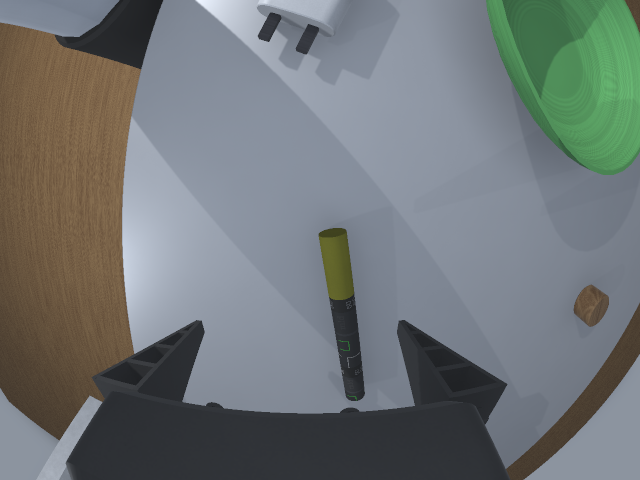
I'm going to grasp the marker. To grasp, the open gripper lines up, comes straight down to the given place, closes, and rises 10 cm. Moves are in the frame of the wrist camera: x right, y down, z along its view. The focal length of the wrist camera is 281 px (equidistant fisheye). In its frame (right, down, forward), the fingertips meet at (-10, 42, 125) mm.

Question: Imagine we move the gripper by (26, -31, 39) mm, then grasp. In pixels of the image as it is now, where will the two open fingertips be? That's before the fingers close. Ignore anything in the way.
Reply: (267, 258) and (421, 255)

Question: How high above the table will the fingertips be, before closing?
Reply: 8 mm

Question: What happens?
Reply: It's held firmly, and lifts cleanly.
